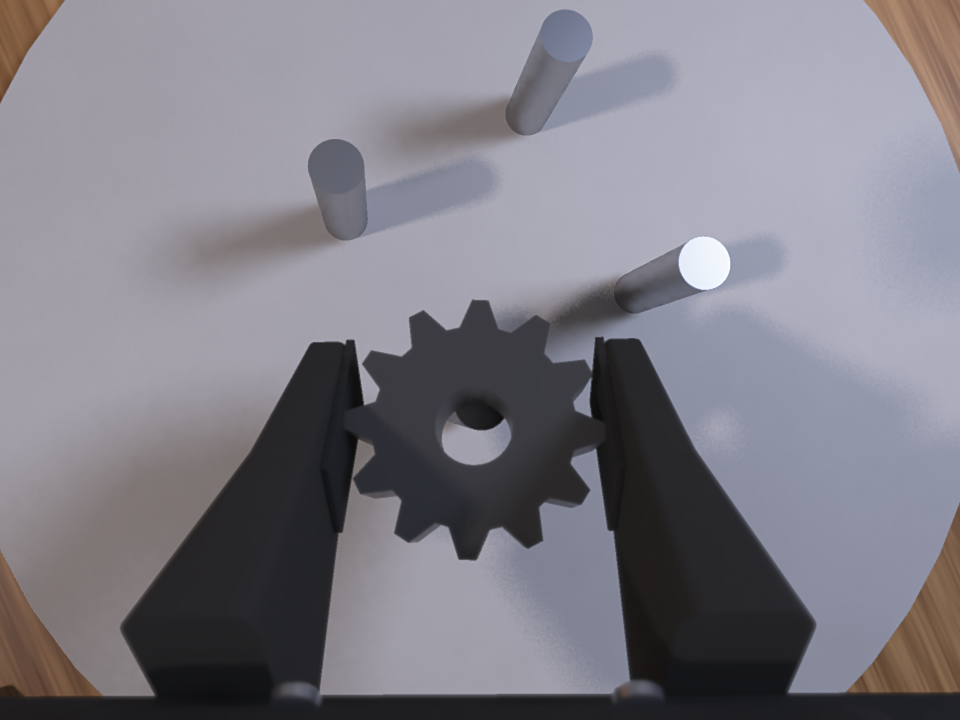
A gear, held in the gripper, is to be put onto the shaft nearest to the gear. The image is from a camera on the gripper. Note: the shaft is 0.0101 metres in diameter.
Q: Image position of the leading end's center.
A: [476, 438]

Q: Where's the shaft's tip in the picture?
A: [481, 402]

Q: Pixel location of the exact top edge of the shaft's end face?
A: [481, 375]

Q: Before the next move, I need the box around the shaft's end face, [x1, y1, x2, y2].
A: [454, 375, 508, 430]

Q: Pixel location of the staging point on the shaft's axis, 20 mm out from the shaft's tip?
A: [497, 403]

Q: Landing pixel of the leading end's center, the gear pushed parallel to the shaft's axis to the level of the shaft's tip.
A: [471, 436]

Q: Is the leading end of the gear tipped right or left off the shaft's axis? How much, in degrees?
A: 8° right

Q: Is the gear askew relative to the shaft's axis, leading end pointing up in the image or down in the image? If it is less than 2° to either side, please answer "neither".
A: down

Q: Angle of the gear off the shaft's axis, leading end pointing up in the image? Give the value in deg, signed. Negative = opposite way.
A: -9

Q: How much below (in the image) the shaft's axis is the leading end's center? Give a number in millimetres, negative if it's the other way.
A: +6.0

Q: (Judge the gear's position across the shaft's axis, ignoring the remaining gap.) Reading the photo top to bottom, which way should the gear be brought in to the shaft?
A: Toward the top
